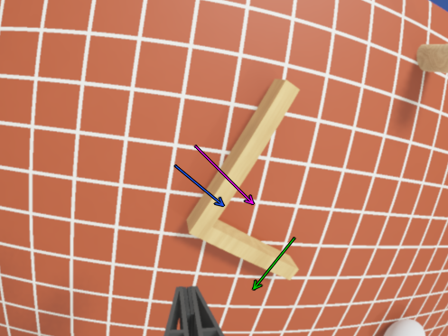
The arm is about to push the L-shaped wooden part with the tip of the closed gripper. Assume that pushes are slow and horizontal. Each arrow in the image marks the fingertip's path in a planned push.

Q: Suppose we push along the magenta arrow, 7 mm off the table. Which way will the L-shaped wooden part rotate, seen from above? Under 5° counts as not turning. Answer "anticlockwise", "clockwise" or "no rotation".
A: no rotation
